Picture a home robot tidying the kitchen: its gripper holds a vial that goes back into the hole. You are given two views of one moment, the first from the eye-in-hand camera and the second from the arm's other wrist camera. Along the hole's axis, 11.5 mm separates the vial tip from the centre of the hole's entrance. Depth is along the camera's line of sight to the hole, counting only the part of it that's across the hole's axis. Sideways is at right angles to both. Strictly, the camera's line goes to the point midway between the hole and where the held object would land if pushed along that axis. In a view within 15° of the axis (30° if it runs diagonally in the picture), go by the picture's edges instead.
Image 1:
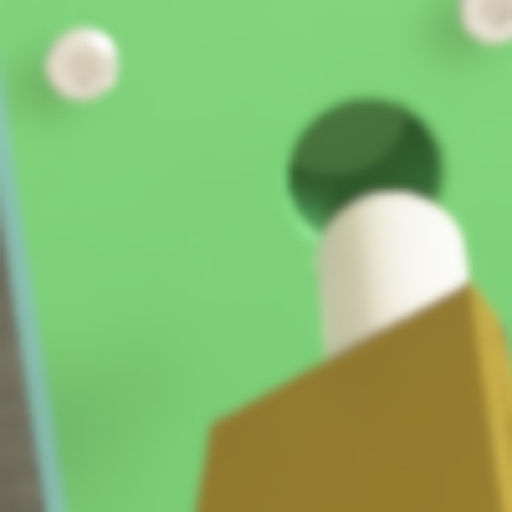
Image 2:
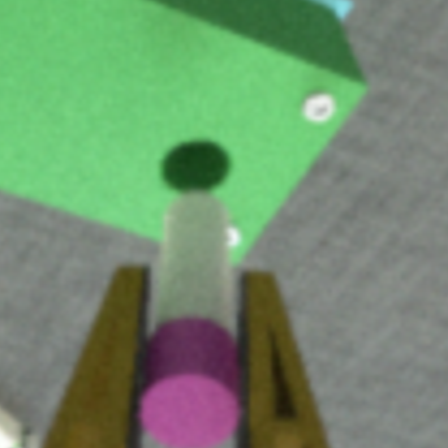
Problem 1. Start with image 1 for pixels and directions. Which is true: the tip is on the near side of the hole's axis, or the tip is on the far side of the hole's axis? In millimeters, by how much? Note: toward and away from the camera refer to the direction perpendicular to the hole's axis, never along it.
2 mm to the far side
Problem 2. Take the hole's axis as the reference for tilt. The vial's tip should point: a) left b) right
a
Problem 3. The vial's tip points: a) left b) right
b
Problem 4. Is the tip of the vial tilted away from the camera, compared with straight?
No
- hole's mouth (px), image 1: (364, 176)
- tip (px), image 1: (387, 251)
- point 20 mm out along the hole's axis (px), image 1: (402, 269)
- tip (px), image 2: (197, 216)
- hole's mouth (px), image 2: (195, 168)
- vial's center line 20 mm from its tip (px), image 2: (194, 300)
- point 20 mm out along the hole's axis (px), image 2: (215, 260)
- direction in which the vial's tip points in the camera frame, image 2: [0.06, -0.45, 0.89]
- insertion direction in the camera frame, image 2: [-0.11, -0.59, 0.80]
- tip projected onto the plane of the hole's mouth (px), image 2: (186, 165)
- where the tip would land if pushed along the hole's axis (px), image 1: (367, 198)
